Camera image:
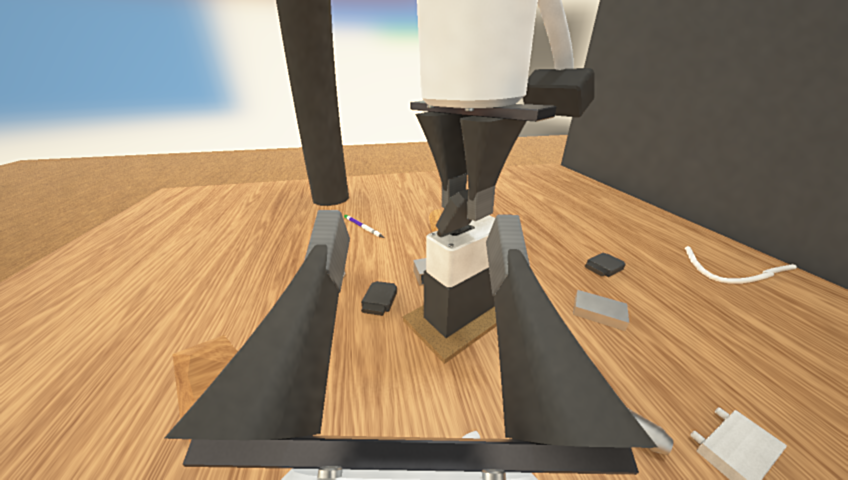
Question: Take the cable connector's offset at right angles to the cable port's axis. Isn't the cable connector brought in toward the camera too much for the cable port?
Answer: Yes
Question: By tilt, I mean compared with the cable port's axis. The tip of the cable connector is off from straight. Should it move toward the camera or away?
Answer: toward
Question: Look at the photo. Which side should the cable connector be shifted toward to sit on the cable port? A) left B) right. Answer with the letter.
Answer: B
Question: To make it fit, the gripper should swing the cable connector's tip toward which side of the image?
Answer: Right
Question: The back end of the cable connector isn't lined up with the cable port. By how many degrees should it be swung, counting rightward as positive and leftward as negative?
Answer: -20°
